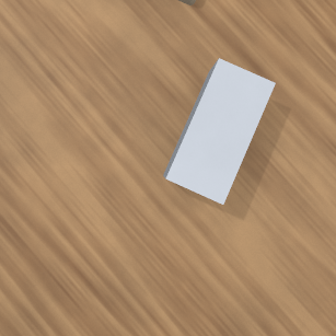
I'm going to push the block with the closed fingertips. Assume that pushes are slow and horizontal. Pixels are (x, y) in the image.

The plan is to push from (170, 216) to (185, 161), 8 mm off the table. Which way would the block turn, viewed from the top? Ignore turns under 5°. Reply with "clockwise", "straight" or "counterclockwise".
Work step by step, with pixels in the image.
In the image, it goes mostly up.
The center of mass is at (215, 132).
The push's line passes left of the center of mass.
Pushing up, left of the center of mass, turns it clockwise.
Answer: clockwise
